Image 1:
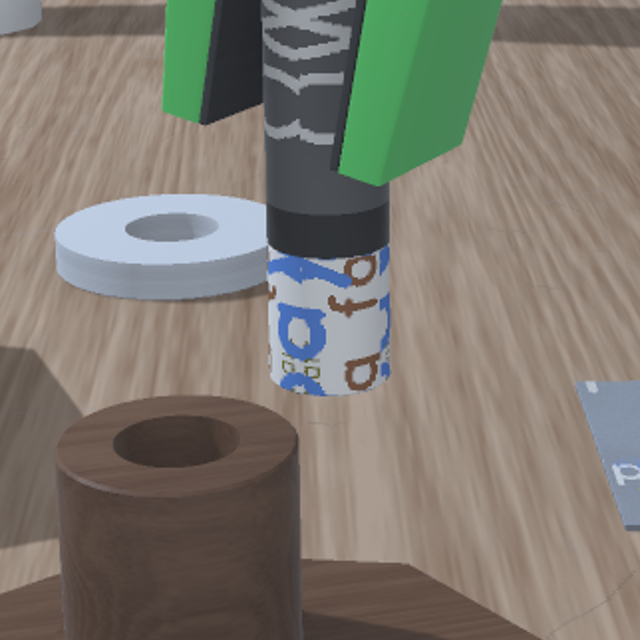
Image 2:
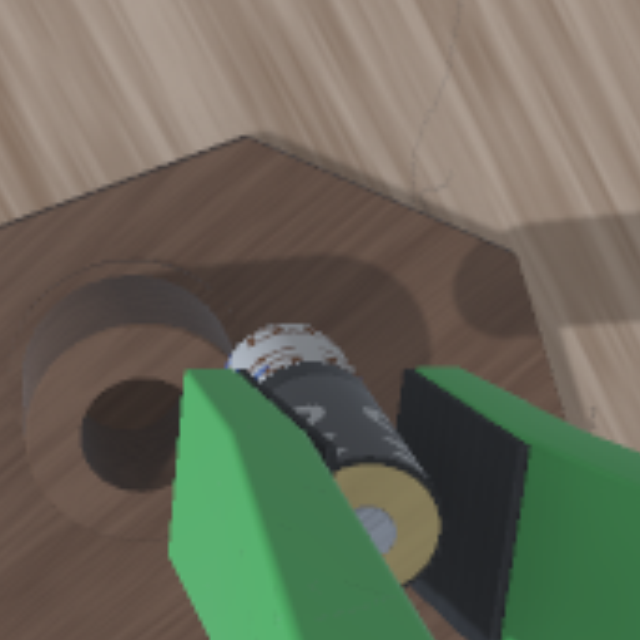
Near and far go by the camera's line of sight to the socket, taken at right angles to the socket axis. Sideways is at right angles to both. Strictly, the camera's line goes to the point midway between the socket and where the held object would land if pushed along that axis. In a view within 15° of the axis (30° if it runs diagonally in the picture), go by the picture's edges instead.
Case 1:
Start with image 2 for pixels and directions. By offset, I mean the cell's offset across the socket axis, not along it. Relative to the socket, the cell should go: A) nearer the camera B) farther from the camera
B
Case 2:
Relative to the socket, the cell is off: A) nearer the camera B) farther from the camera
A
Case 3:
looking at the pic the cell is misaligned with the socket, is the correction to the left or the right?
to the left
